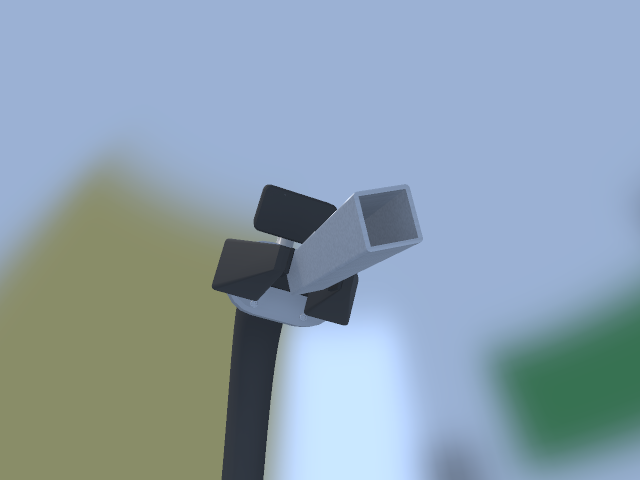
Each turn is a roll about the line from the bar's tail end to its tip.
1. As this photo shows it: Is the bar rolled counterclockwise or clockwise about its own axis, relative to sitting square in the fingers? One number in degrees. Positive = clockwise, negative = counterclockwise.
-27.0

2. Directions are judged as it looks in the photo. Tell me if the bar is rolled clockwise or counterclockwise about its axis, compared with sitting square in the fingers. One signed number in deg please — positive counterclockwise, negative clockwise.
27.0

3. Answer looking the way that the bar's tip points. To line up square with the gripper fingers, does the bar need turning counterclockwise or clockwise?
Counterclockwise

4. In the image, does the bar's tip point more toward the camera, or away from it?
Toward
